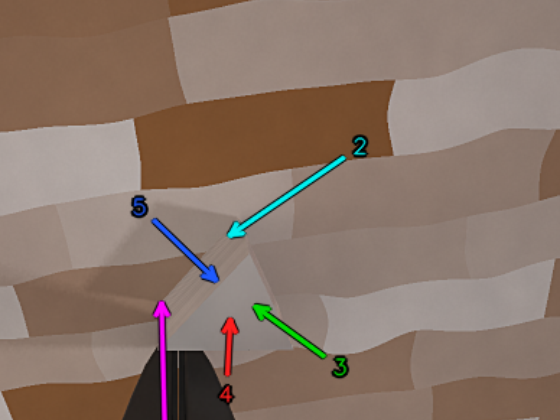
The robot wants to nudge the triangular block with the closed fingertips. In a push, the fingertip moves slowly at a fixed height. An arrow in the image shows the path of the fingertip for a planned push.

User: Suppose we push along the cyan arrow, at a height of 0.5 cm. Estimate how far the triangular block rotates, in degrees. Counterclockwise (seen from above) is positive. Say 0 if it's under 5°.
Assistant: 41
